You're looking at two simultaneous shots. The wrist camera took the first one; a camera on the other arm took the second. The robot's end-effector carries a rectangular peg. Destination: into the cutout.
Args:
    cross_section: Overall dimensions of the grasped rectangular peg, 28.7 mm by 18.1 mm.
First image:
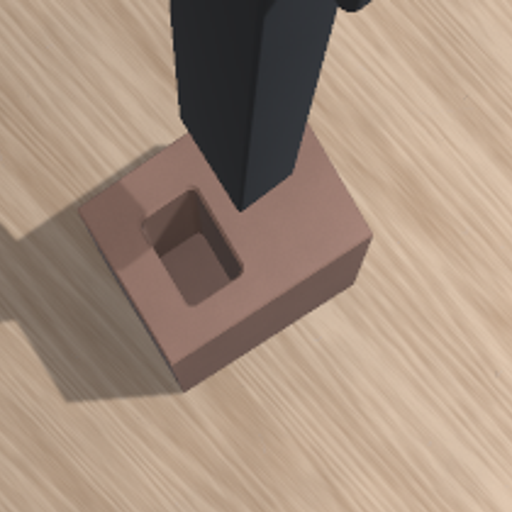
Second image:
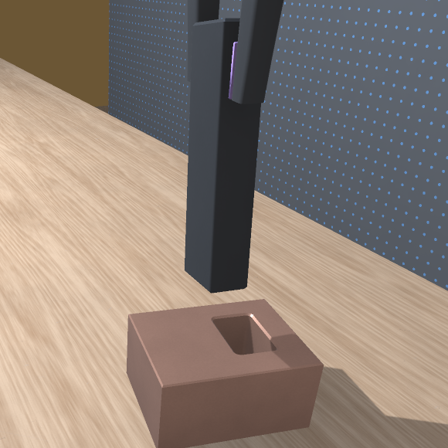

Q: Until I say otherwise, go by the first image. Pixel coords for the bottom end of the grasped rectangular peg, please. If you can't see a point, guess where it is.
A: (236, 146)

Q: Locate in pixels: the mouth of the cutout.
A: (190, 246)

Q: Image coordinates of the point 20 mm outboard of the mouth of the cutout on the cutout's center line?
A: (183, 212)

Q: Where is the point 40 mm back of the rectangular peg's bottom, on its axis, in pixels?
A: (244, 41)

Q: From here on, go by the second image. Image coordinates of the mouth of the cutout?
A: (243, 332)

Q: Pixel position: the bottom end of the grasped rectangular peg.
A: (214, 280)

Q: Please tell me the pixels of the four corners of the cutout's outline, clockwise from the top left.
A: (211, 317), (249, 313), (278, 348), (237, 354)

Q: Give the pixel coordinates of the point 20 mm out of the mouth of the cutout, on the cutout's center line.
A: (249, 297)

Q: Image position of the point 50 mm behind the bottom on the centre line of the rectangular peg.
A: (220, 170)

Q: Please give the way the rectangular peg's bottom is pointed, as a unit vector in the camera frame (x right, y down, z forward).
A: [0.01, 0.93, 0.36]

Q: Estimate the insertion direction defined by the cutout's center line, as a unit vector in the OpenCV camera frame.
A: [-0.01, 0.88, 0.48]

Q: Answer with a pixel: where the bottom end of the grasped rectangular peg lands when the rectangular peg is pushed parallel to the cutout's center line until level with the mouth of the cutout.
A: (207, 338)

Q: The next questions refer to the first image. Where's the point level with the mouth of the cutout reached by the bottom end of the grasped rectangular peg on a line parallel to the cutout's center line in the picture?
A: (239, 210)

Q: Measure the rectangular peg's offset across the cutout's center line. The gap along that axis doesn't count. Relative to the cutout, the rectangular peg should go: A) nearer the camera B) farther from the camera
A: A

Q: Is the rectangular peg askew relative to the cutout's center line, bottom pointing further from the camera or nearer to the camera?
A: Further

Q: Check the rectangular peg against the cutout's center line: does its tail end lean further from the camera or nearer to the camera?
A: Nearer

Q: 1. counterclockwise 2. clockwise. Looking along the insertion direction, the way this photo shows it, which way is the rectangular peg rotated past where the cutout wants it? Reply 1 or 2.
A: 1

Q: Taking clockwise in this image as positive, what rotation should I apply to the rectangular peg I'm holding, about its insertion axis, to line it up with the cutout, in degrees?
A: +3°

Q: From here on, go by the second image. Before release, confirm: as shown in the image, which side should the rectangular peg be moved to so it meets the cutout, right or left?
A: Right
